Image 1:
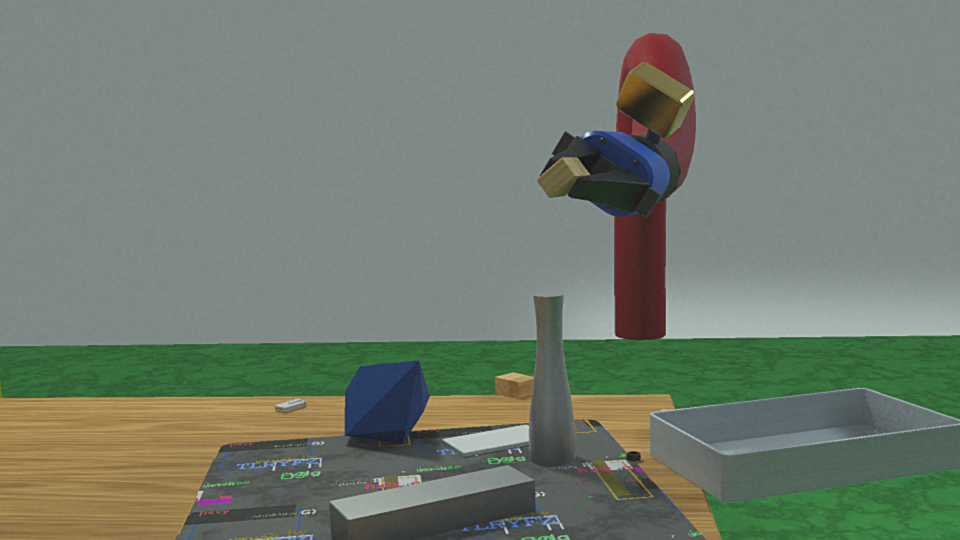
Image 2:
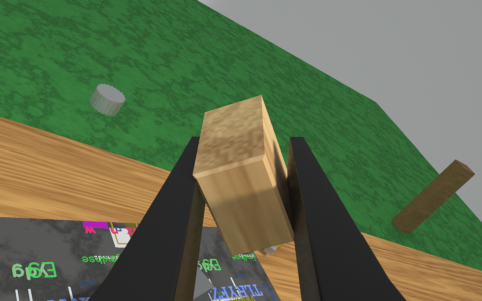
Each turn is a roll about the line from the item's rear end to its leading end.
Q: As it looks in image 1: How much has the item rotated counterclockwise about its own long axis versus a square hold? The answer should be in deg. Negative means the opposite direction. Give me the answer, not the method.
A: -19

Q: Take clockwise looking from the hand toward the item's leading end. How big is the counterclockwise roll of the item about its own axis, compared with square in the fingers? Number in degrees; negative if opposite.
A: 19

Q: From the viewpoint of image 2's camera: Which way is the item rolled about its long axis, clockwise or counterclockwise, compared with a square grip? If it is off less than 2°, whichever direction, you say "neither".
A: counterclockwise

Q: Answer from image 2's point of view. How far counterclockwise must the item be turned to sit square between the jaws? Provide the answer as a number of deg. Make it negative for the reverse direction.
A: -19
